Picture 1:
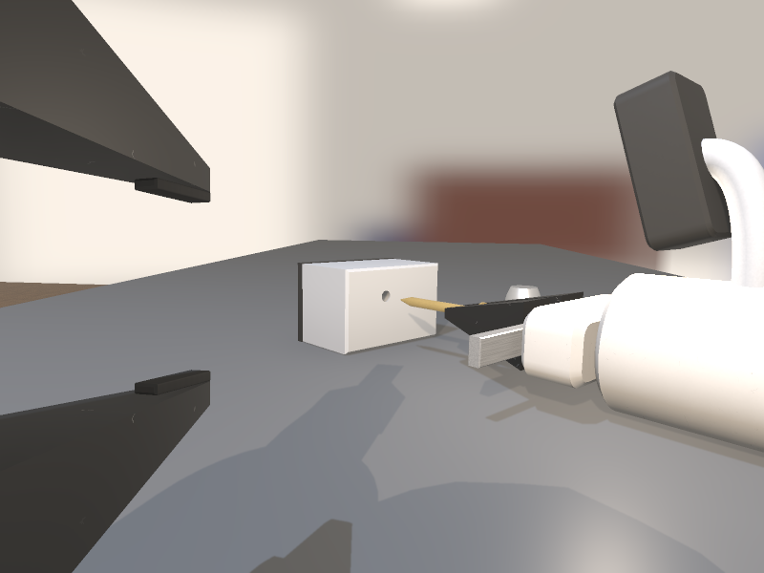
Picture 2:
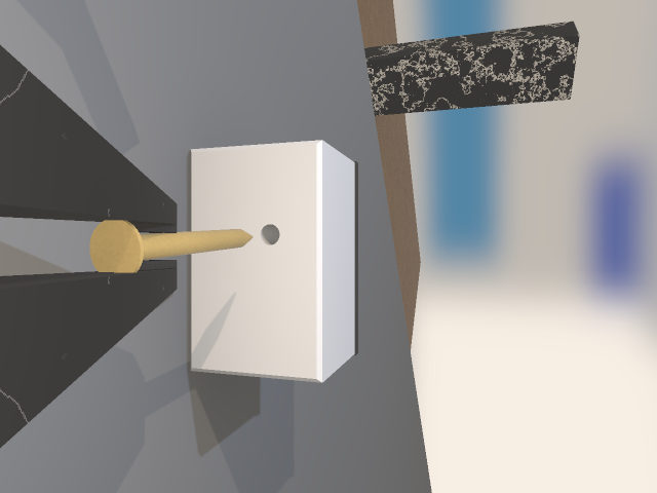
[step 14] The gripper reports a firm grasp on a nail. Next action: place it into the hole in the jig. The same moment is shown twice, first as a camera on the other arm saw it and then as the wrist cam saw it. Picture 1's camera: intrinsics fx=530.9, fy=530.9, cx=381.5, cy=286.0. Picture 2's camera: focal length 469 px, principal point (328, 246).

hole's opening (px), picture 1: (385, 296)
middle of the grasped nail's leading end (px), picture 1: (400, 299)
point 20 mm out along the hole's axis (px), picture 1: (408, 300)
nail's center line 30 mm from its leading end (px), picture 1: (439, 306)
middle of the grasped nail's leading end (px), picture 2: (251, 237)
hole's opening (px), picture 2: (270, 234)
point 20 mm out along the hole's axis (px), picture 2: (242, 233)
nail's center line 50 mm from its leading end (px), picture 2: (146, 246)
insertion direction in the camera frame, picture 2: [0.30, 0.00, 0.95]
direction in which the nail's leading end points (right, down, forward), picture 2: [0.31, -0.06, 0.95]
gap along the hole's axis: 12.3 mm
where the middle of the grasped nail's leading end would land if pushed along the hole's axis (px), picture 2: (268, 237)
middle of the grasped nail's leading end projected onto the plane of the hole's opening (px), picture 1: (387, 297)
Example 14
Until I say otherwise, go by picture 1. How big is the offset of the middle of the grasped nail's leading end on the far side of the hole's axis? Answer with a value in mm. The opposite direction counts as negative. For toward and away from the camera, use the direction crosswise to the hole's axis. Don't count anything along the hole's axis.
1.2
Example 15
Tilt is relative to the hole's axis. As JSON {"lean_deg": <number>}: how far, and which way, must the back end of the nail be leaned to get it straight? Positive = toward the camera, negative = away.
{"lean_deg": 4}
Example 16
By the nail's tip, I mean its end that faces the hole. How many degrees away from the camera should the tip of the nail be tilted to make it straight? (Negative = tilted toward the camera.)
4°
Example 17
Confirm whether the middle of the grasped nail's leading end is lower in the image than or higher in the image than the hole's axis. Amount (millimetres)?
lower, 0.5 mm
